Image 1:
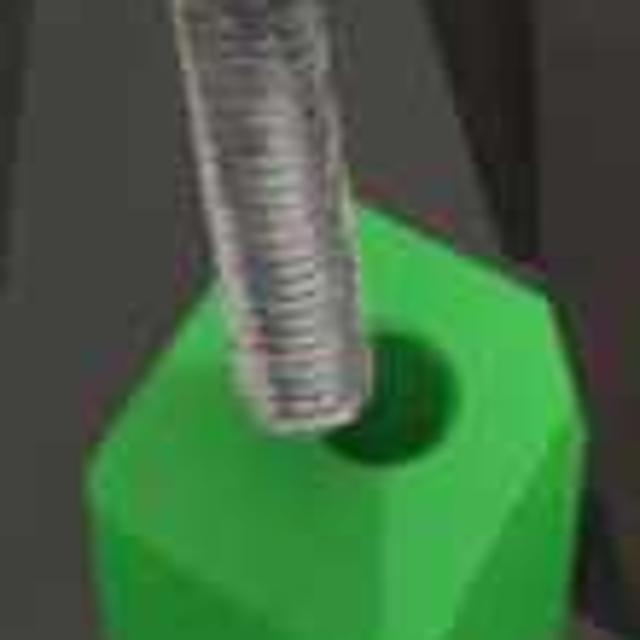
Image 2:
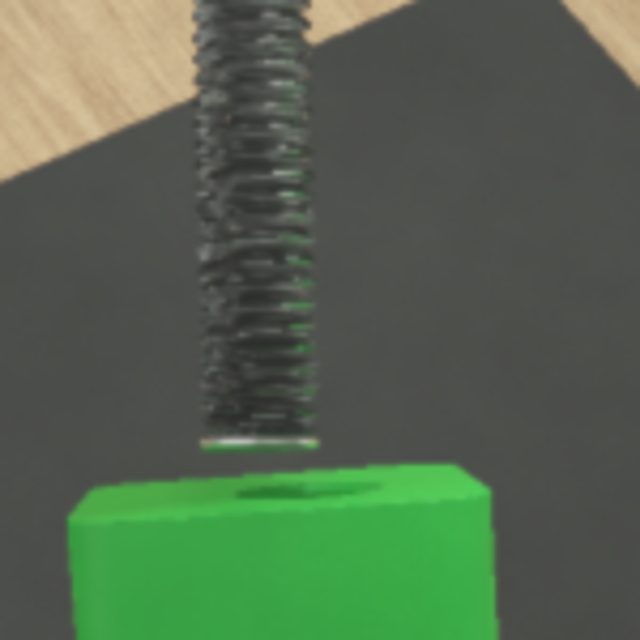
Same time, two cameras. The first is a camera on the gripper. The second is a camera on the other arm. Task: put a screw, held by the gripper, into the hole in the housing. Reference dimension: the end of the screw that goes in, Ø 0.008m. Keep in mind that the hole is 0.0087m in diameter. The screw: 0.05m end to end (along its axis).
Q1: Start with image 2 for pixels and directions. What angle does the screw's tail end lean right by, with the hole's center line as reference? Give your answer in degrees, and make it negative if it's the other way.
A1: 2.7
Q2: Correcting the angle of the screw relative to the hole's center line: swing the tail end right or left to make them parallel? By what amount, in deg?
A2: 2.7° left
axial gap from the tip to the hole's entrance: 3 mm
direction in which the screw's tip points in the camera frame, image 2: [0.02, 1.00, 0.01]
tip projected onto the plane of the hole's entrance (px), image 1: (306, 405)
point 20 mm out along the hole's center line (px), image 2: (288, 170)
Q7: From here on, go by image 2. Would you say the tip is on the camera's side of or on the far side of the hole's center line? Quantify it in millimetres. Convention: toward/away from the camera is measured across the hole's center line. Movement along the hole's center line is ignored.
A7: 3 mm to the far side
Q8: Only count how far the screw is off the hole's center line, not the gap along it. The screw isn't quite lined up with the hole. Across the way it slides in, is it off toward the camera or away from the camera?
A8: away
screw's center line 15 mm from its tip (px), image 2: (255, 219)
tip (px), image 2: (259, 449)
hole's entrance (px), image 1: (377, 391)
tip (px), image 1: (305, 380)
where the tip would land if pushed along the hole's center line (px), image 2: (262, 488)
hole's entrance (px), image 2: (308, 490)
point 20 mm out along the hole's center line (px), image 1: (380, 184)
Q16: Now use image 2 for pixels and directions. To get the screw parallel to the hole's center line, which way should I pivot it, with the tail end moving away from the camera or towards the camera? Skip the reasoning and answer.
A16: towards
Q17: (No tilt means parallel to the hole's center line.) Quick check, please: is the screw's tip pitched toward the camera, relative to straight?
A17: Yes
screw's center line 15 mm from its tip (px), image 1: (277, 201)
